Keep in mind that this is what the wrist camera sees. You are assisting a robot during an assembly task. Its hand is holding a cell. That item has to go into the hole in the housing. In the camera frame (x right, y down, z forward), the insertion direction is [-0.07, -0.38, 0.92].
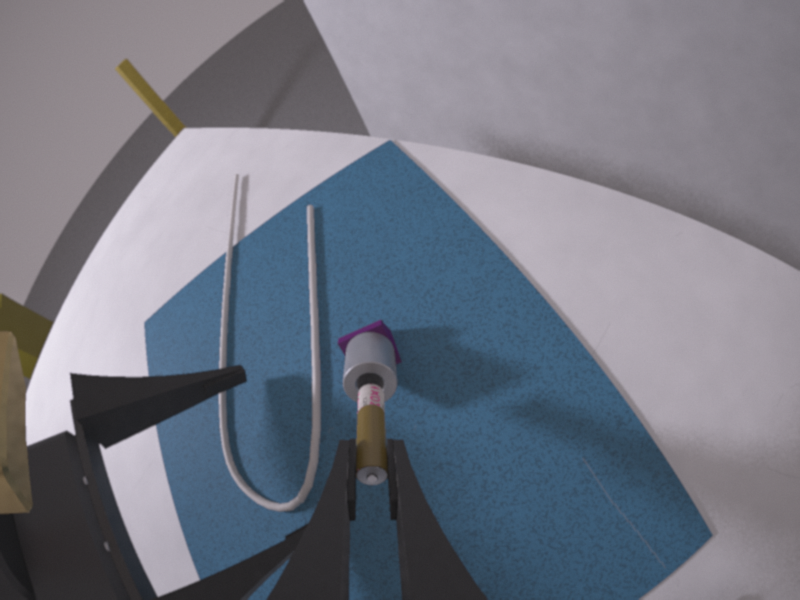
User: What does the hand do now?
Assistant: It's lined up and straight, so push it straight in.

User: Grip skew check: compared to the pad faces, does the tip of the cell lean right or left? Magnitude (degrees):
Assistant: 0 degrees
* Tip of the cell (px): (371, 393)
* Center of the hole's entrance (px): (370, 384)
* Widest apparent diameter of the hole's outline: 27 px
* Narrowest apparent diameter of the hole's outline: 22 px
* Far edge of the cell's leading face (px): (371, 403)
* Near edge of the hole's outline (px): (370, 373)
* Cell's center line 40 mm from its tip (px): (371, 466)
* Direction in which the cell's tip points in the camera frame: [-0.06, -0.38, 0.92]
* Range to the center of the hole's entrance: 15.7 cm
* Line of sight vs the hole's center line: 36 degrees
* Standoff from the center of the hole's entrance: 0.007 m
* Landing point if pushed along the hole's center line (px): (371, 384)
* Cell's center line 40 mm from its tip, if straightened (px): (372, 466)
